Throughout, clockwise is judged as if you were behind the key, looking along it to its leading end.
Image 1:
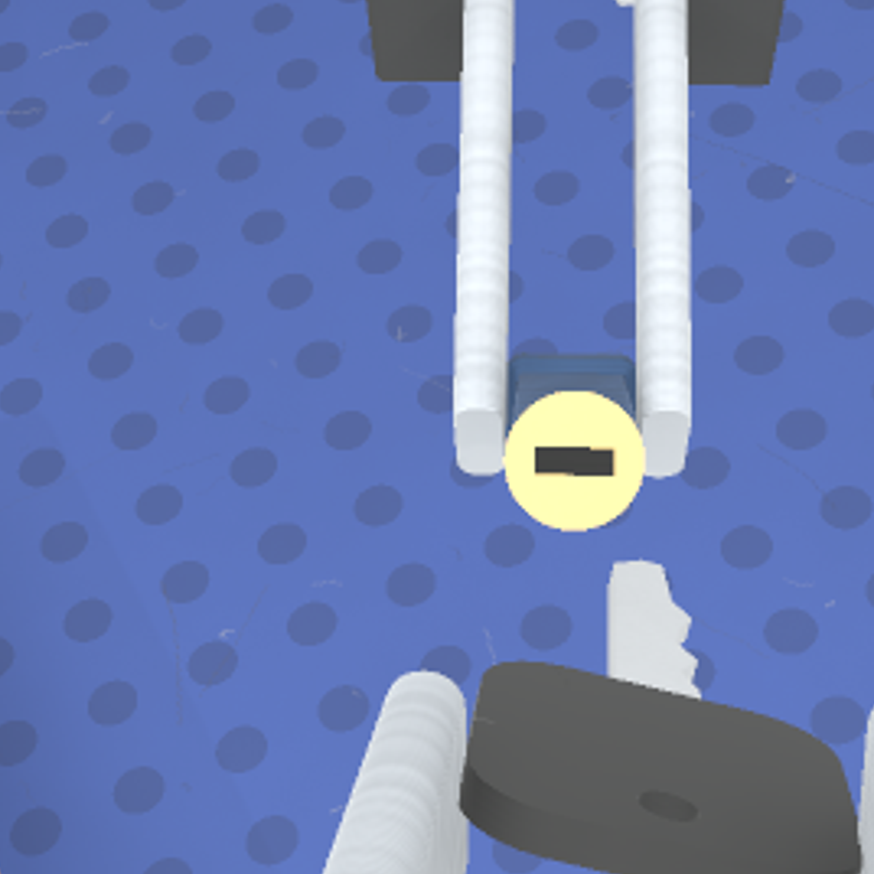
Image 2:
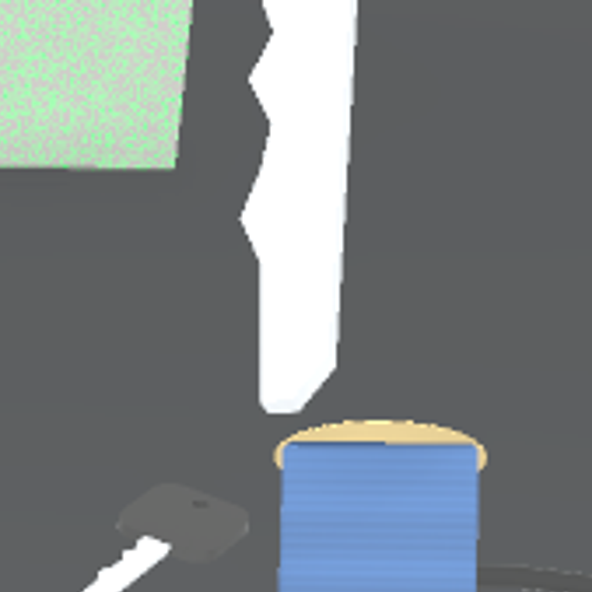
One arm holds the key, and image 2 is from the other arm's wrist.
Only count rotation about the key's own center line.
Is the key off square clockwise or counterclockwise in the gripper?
clockwise
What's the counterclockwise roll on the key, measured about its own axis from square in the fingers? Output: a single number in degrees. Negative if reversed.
-13
